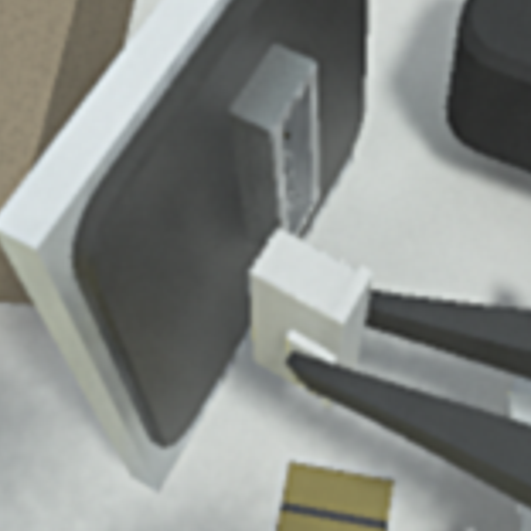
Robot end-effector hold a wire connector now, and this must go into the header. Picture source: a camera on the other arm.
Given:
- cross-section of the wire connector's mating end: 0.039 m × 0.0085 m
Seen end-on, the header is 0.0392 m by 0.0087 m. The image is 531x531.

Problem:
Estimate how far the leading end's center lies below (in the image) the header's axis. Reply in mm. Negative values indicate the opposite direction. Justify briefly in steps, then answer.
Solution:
Leading end at [264, 298], header at [299, 168]
Gap along the axis ≈ 2.9 mm
Pushed straight in, it lands at [249, 290]
Its miss has a component of 131.6 px down in the image
Scale that way ≈ 6.28 px/mm
Offset = 131.6 / 6.28 = 21.0 mm
So: 21.0

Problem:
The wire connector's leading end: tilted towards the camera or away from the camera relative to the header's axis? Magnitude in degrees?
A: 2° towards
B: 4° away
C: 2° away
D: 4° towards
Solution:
A

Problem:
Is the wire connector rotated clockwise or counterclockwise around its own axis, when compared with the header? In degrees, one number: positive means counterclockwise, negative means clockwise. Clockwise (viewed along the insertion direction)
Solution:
-1

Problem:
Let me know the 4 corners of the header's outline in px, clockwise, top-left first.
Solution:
[310, 82], [314, 202], [290, 242], [281, 127]

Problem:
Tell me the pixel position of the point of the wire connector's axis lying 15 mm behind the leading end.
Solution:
[345, 344]

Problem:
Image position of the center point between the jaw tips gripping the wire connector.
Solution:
[313, 333]

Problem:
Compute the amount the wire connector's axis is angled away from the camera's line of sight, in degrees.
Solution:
79°

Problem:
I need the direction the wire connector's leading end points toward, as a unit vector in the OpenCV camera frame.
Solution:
[-0.87, -0.43, 0.24]

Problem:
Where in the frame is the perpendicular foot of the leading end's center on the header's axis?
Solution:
[314, 176]
